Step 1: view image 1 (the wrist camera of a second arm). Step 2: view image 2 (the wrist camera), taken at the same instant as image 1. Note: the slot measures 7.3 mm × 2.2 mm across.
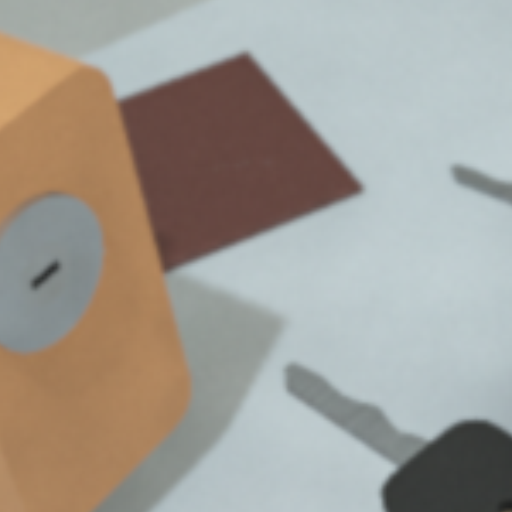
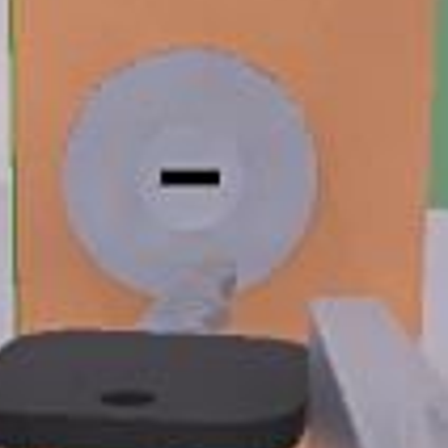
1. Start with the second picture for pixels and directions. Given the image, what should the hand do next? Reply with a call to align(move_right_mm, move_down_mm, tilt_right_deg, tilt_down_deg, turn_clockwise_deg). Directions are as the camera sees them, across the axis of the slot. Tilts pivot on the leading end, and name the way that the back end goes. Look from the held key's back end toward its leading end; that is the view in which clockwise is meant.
align(-1.9, 1.3, 10, 0, 0)
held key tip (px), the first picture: [289, 368]
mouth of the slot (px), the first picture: [45, 274]
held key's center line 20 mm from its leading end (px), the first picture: [369, 422]
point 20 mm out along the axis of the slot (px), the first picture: [125, 310]
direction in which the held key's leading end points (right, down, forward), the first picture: [-0.71, -0.46, 0.54]
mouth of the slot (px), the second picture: [189, 177]
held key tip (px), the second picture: [225, 267]
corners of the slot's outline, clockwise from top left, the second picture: [159, 168], [219, 168], [219, 186], [159, 186]
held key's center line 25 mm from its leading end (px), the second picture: [184, 330]
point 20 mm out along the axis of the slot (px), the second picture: [194, 208]
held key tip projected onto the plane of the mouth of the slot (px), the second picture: [205, 167]
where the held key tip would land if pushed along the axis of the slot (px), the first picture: [50, 263]
